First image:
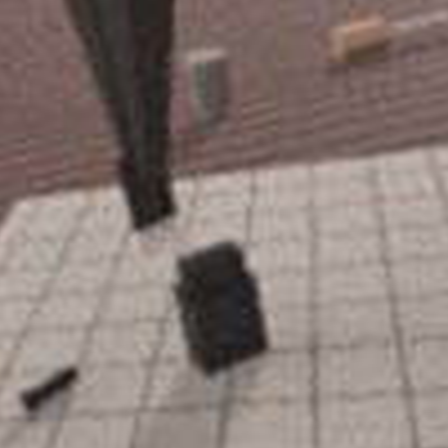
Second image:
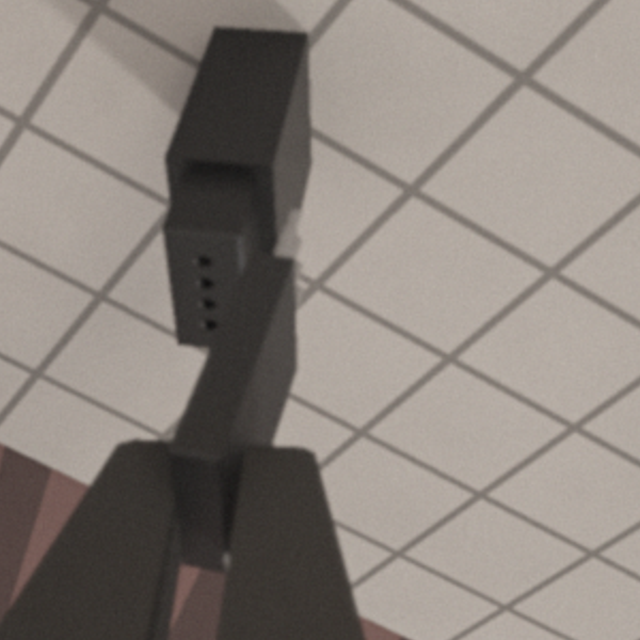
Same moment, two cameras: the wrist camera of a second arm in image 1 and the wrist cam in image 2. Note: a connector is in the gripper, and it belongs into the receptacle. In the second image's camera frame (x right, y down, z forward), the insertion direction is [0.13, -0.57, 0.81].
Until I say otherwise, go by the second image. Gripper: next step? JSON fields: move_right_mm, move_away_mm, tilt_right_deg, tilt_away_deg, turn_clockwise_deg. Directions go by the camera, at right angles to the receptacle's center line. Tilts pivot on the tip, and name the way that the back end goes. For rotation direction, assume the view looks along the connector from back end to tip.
{"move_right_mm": -8.5, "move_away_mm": 12.8, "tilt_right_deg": 6, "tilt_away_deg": 3, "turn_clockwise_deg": 0}
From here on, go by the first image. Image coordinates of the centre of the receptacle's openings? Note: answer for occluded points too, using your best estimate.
(209,252)
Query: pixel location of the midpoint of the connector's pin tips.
(162,246)
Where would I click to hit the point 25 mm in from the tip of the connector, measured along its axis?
(144,178)
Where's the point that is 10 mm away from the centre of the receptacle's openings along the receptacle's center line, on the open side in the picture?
(203,224)
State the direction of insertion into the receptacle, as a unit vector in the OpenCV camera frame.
[0.20, 0.93, 0.32]
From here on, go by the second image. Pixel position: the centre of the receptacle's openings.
(207,294)
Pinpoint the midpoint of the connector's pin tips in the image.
(296,252)
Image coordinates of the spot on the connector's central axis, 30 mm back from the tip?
(213,478)
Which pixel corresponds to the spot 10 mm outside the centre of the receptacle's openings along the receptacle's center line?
(186,363)
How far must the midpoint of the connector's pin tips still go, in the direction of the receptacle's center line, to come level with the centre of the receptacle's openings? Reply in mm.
2 mm
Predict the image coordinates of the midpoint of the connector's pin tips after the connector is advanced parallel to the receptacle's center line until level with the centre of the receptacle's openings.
(300,237)
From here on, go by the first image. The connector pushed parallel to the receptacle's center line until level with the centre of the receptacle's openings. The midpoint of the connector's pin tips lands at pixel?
(163,252)
